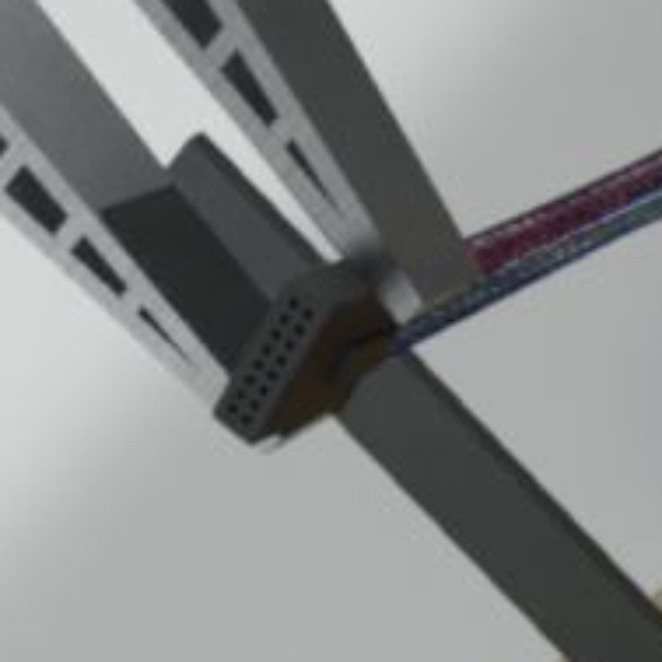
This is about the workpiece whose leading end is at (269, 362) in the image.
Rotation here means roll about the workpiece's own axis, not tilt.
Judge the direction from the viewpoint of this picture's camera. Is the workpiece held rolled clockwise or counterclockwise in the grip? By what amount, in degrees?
Counterclockwise, 15 deg
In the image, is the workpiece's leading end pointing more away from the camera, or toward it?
Toward
